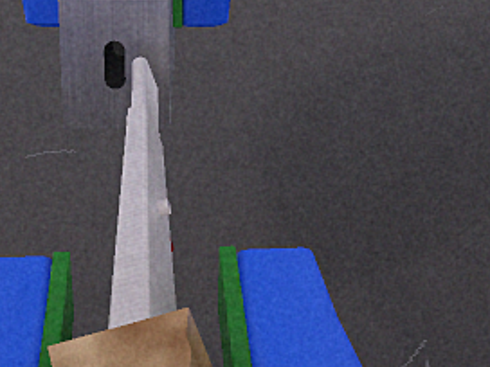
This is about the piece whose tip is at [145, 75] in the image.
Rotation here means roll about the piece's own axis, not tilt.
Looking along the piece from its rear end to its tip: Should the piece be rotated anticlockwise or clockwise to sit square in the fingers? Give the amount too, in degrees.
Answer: Clockwise, 17 degrees
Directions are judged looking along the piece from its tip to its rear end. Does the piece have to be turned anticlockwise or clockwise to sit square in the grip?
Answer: Anticlockwise
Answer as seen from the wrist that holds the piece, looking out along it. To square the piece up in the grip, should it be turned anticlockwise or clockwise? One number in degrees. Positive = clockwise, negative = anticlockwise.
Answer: 17
